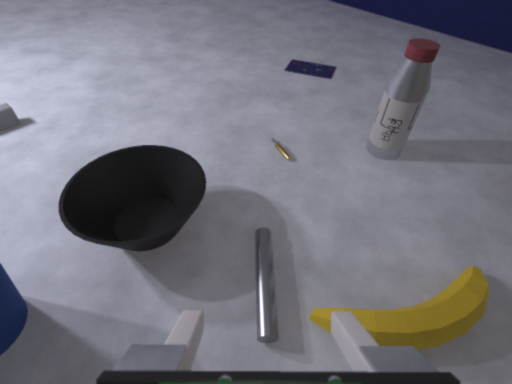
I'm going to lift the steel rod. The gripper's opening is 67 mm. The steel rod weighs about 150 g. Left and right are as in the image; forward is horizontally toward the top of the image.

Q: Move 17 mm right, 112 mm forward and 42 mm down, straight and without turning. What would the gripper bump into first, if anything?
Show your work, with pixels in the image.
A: Path of the gripper's tip: [267, 322] to [281, 213]
Height above the table: 80 mm to 38 mm
Nothing is in the way.
Answer: Nothing
